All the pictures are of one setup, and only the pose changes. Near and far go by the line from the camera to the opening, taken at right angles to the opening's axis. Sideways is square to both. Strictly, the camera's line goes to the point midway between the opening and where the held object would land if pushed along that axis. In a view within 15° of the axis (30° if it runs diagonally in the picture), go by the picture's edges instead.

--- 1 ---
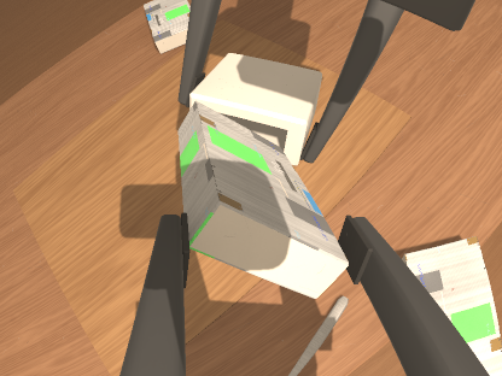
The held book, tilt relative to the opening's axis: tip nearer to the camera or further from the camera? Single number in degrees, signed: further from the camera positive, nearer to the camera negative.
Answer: 24
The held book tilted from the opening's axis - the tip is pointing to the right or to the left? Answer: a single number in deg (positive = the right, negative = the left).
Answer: -20

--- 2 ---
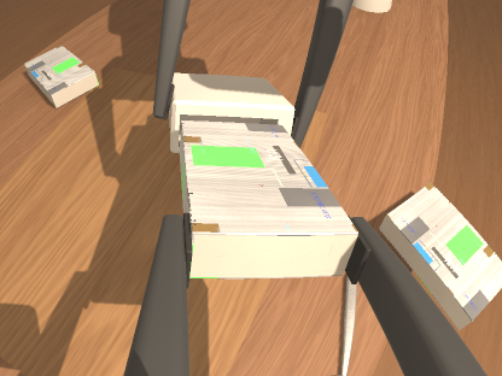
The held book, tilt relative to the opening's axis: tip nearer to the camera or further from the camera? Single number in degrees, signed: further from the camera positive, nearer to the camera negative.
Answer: 0
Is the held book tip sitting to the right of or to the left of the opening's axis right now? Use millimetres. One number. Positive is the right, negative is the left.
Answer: 0.0
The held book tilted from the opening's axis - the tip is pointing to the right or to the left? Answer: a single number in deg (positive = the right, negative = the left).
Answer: 0

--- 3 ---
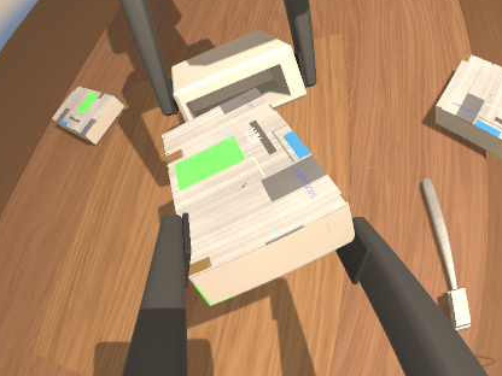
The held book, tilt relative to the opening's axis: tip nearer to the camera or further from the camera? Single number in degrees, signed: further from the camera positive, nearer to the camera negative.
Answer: -7
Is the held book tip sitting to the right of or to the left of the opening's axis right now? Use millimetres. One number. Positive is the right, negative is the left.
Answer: -19.6
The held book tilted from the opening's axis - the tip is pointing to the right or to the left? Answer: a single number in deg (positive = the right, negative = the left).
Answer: -3
